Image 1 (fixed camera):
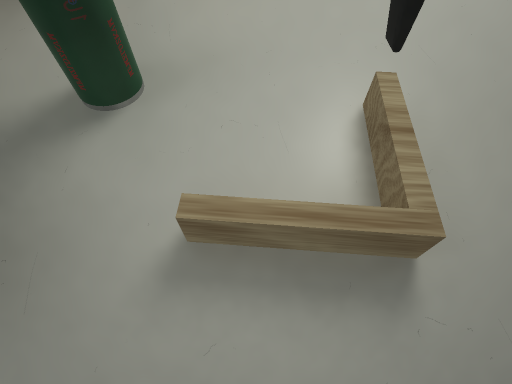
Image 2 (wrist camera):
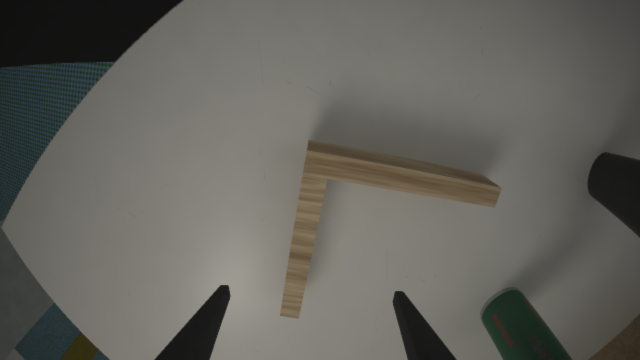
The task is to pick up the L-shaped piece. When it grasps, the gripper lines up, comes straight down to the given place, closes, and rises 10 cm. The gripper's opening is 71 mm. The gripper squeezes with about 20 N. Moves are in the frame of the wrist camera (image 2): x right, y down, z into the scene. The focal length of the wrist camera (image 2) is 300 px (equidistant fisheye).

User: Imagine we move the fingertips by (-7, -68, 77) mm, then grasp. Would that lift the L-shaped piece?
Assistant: No

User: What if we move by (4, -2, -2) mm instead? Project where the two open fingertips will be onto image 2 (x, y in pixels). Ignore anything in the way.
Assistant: (237, 290) and (403, 294)

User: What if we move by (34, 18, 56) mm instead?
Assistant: (311, 288) and (422, 287)

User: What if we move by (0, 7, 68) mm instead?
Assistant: (260, 264) and (368, 268)

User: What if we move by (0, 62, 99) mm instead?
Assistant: (270, 319) and (360, 321)

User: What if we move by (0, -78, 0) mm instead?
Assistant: (227, 109) and (396, 115)

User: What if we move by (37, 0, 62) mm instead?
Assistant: (316, 257) and (425, 257)

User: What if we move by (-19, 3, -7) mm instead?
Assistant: (184, 299) and (352, 312)
